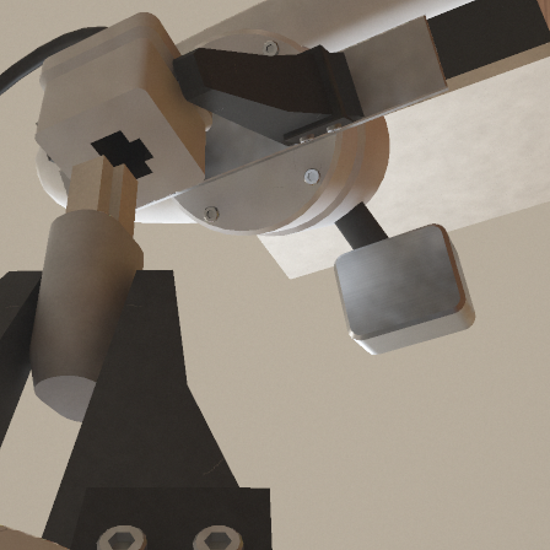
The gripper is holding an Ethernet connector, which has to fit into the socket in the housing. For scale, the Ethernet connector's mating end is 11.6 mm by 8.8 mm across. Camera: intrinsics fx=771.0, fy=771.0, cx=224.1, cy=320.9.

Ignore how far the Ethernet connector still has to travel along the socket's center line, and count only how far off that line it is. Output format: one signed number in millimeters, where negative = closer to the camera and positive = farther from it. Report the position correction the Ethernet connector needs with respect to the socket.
3.8

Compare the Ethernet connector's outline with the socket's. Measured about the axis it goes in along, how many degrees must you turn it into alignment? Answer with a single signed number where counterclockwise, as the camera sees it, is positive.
+2.4 degrees

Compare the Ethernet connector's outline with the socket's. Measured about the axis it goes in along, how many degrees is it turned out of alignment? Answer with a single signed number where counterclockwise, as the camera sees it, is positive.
-2.4 degrees

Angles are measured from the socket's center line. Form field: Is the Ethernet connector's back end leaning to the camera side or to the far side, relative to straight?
The back end leans 2.5° to the far side.

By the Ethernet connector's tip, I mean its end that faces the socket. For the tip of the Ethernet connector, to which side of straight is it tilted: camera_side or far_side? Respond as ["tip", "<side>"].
["tip", "camera_side"]

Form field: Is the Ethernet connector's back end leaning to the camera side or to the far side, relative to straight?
The back end leans 2.5° to the far side.

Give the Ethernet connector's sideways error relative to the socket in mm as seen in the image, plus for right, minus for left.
-2.6 mm

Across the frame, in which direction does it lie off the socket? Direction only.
left

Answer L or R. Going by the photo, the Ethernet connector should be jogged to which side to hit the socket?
R
